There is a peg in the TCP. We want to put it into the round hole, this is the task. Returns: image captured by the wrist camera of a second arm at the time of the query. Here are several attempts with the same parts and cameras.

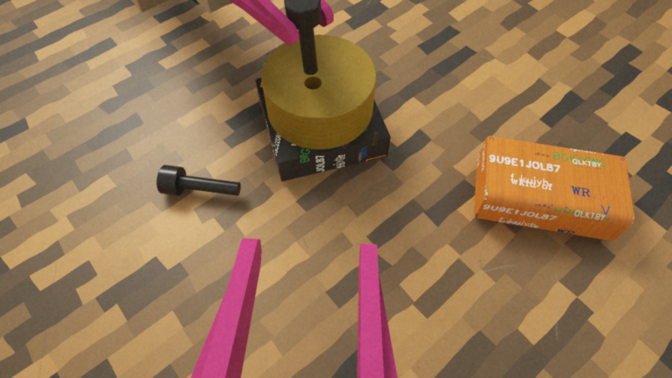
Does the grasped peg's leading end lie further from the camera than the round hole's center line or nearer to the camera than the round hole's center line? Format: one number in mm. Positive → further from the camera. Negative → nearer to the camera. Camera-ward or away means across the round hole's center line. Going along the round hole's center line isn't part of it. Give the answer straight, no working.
1.4
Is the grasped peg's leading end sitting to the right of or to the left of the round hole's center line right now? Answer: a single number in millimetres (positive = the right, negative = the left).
-0.8
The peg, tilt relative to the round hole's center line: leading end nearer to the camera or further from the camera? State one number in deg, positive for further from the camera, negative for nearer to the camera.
2

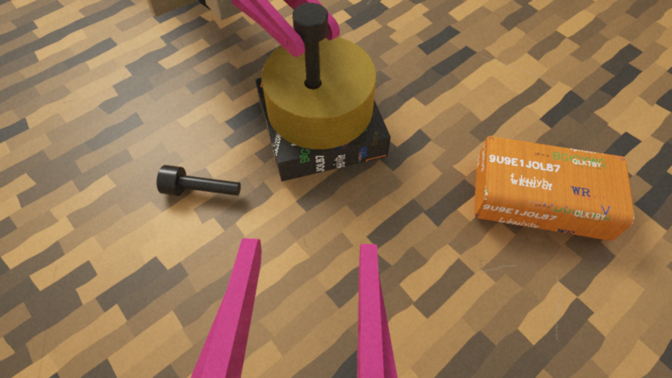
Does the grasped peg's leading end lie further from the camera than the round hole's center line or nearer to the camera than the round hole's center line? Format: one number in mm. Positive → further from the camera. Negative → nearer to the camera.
0.7
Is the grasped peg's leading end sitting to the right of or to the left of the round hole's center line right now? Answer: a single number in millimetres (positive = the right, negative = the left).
0.3
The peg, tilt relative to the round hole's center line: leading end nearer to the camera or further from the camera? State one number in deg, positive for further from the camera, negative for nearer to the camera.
0

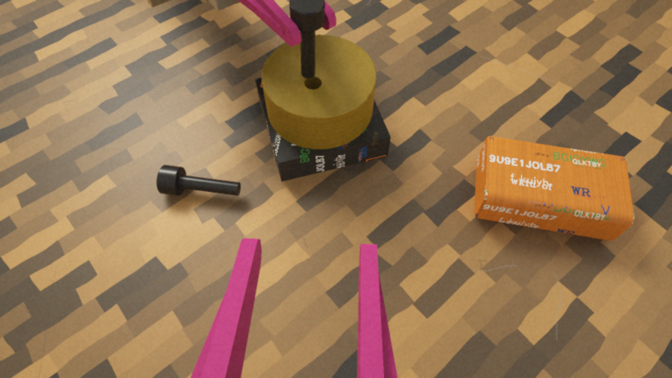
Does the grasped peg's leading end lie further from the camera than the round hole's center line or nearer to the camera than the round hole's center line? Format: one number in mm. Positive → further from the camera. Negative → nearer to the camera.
4.1
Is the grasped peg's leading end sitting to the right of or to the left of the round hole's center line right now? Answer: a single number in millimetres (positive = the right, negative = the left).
-2.2
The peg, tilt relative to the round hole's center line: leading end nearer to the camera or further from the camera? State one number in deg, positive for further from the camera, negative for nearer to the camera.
-1

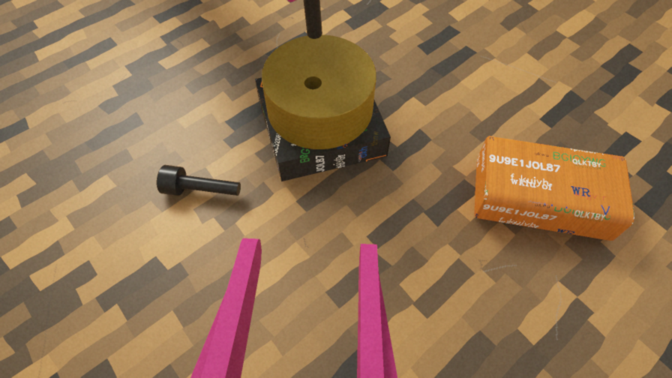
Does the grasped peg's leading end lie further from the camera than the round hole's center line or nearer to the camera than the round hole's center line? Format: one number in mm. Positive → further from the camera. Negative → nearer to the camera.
4.5
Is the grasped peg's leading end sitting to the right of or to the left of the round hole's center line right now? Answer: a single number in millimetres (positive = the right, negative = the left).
1.9
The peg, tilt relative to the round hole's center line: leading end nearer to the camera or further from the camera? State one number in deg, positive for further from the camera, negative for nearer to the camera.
3

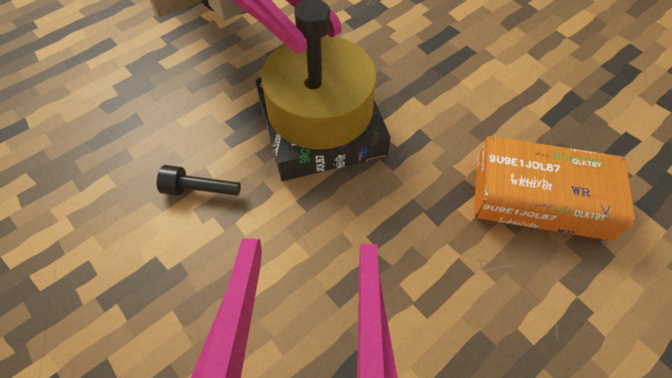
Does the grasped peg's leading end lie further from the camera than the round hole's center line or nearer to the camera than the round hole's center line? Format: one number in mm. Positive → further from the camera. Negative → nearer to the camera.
1.7
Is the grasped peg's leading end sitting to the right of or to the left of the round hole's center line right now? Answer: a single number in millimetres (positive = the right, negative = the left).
1.2
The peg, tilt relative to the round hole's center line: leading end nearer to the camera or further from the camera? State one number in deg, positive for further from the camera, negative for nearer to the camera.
0

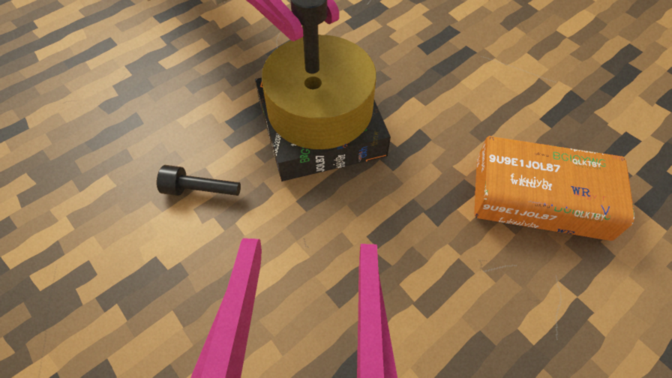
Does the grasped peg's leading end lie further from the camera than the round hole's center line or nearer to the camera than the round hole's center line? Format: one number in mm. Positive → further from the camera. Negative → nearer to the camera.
0.0
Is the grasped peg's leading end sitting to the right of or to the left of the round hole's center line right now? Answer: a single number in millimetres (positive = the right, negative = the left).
0.0
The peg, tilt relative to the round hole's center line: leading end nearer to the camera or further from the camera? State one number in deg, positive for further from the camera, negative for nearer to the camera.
0

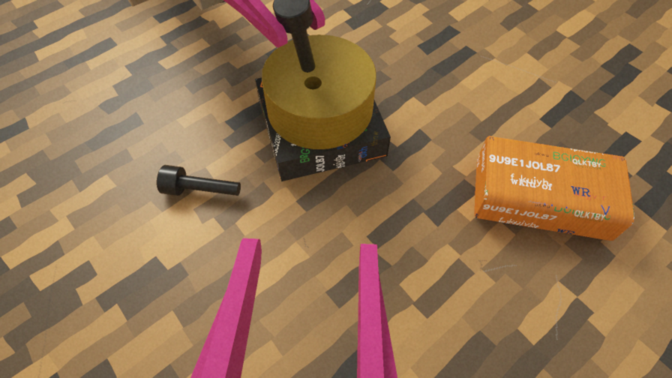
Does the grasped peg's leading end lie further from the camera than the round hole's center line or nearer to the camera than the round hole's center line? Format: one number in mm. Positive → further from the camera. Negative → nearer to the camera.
0.6
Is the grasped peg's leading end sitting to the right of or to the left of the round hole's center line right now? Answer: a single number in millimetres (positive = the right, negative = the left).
-2.0
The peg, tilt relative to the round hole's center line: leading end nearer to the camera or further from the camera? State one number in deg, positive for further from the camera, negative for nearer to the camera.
7

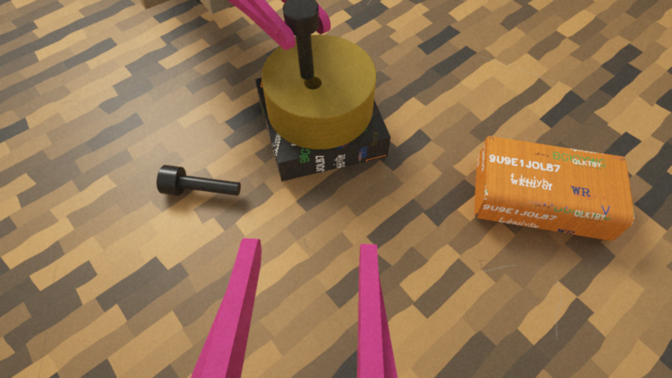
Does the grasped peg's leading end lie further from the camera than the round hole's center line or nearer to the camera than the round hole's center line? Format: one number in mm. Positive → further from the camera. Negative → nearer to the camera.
4.0
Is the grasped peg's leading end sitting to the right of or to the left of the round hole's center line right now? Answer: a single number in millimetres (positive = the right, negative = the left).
-2.7
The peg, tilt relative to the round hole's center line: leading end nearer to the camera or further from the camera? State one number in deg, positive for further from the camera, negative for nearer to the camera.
1
